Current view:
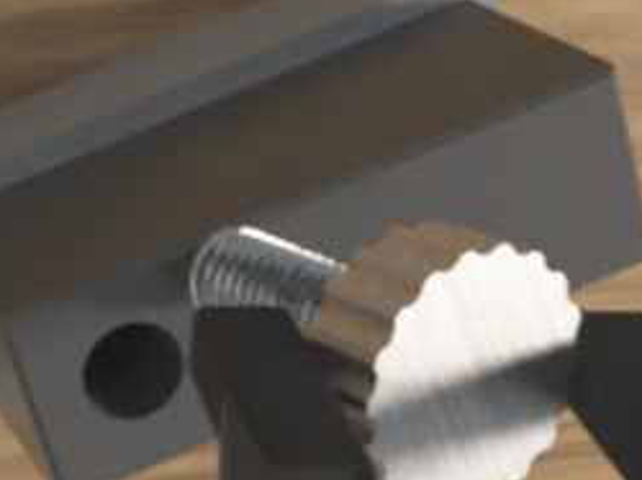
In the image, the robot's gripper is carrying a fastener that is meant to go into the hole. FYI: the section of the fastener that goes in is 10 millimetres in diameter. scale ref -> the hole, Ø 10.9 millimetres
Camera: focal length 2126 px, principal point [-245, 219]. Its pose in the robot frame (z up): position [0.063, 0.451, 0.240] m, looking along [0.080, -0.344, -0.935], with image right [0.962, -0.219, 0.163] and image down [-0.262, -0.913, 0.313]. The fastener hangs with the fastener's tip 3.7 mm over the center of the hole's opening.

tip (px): [227, 273]
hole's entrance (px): [133, 371]
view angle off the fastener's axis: 42°
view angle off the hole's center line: 30°
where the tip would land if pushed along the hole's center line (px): [214, 261]
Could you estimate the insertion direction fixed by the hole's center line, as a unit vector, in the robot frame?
[0.00, 0.00, -1.00]
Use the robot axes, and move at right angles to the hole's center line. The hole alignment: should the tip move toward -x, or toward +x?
-x
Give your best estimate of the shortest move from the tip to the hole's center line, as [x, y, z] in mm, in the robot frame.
[-10.2, -9.4, 0.0]
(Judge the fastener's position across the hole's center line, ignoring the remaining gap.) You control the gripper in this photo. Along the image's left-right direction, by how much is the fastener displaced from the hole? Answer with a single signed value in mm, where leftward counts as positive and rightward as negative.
-7.8 mm
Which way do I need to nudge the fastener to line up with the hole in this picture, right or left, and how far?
Left, 7.8 mm
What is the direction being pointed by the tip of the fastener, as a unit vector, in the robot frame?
[-0.28, 0.02, -0.96]
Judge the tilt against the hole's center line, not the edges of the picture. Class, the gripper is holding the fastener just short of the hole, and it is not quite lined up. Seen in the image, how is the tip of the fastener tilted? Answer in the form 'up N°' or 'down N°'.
down 2°
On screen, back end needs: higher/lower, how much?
Lower, 2°
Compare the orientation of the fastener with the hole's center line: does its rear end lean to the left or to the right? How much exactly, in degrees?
16° right
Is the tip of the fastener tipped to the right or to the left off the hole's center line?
left
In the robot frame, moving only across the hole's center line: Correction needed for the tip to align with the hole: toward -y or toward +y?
-y
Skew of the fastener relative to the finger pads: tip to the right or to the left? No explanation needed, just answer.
left
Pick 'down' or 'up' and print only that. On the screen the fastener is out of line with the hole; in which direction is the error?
up
